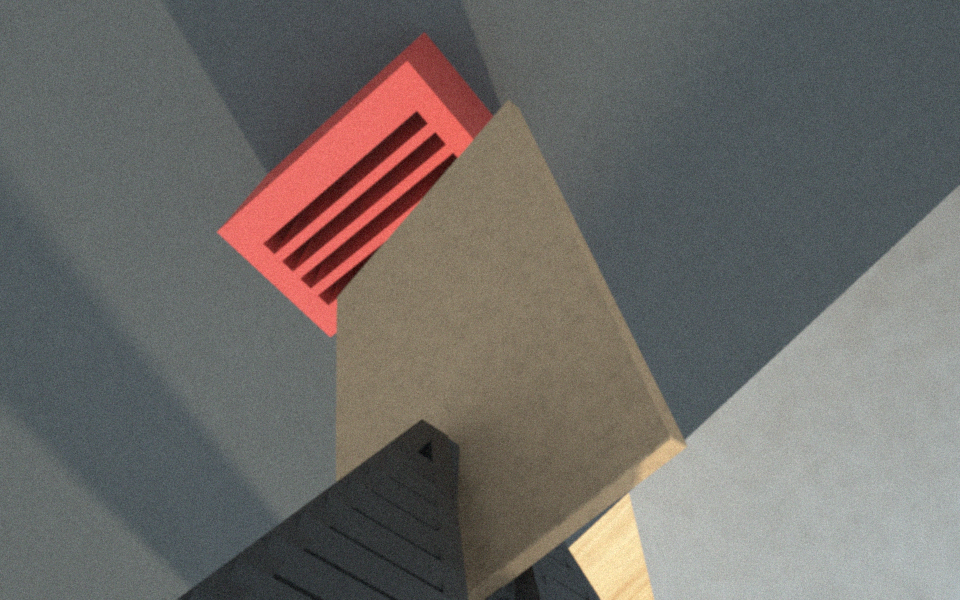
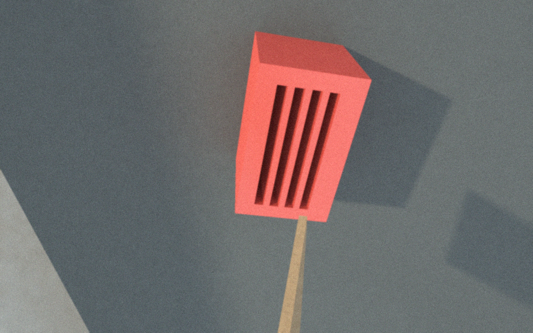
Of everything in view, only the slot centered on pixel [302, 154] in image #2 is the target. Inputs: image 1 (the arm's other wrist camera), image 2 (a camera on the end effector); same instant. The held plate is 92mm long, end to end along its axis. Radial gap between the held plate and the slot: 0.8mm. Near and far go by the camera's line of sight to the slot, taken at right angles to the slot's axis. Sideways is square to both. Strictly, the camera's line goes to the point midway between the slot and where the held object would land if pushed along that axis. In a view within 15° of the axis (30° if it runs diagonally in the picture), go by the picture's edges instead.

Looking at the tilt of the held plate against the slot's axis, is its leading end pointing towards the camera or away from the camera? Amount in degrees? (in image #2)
Away, 4°

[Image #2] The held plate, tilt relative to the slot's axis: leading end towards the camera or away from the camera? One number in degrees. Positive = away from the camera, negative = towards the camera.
4

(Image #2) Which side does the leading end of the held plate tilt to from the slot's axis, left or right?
Right

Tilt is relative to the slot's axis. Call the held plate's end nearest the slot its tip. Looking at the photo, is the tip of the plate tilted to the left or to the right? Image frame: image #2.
To the right.

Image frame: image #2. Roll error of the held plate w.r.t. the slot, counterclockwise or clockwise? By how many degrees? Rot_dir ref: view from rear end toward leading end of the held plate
Counterclockwise, 10°

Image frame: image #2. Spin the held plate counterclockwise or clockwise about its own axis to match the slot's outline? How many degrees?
Clockwise, 10°

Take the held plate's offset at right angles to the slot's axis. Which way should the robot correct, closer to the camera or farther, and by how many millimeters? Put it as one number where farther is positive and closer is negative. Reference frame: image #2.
-27 mm
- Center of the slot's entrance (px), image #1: [360, 205]
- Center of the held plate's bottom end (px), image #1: [421, 209]
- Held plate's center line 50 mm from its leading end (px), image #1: [448, 358]
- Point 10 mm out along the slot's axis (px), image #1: [354, 218]
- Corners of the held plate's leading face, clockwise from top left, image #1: [507, 99], [518, 107], [347, 302], [336, 297]
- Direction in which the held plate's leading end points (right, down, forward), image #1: [-0.15, -0.61, 0.78]
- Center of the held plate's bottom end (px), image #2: [299, 276]
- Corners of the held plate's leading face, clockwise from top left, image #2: [298, 215], [307, 216], [300, 327], [293, 325]
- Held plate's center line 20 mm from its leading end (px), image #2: [293, 318]
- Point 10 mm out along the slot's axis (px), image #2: [305, 165]
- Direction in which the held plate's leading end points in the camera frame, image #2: [0.18, -0.51, 0.84]
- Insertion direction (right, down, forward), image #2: [-0.06, -0.53, 0.85]
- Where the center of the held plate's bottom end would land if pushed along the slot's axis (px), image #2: [287, 203]
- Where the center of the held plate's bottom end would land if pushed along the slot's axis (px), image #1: [436, 147]
